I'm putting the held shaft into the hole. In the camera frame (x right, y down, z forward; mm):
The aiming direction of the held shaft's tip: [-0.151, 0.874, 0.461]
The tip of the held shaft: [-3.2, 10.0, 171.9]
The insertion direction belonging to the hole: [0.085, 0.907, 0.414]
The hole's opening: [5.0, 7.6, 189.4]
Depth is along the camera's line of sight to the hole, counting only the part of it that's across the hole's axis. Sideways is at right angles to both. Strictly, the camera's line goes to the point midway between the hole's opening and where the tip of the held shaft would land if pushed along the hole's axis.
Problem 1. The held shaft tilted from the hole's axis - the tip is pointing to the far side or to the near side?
Far side

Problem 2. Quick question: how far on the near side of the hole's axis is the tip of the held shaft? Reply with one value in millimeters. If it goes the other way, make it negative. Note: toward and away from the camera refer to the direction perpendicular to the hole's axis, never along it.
+16.6

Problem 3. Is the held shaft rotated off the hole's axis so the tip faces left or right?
Left

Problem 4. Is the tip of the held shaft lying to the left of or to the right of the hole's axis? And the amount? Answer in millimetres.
Left, 8.4 mm
